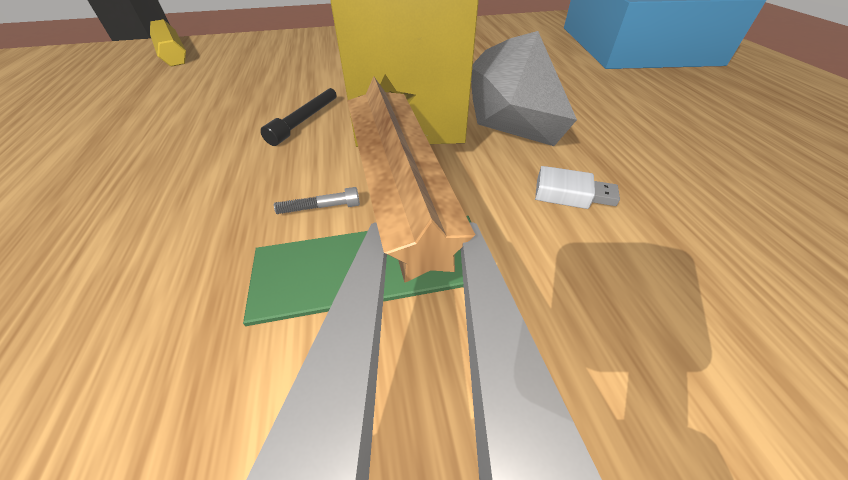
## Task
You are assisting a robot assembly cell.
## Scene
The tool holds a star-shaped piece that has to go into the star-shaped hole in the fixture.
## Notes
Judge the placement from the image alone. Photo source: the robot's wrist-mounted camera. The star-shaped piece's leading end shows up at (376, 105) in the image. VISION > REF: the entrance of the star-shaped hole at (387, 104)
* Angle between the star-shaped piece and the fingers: 15 degrees
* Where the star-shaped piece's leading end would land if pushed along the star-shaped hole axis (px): (377, 97)
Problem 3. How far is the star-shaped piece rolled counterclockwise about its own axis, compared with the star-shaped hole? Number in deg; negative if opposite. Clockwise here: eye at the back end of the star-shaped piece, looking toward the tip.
0
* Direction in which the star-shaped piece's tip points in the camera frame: [-0.25, -0.71, 0.66]
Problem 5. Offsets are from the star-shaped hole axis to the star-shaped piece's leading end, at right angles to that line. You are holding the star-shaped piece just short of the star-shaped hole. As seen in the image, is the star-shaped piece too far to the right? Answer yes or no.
No
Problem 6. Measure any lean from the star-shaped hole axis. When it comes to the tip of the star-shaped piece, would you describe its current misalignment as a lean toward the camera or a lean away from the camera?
Away
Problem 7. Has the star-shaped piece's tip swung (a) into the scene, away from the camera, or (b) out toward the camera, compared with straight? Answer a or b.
a
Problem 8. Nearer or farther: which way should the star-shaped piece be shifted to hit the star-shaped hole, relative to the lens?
Farther
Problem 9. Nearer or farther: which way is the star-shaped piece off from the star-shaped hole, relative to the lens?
Nearer
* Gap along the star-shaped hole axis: 9.0 mm
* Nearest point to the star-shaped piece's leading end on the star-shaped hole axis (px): (387, 113)
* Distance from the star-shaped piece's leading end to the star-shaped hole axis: 6.1 mm
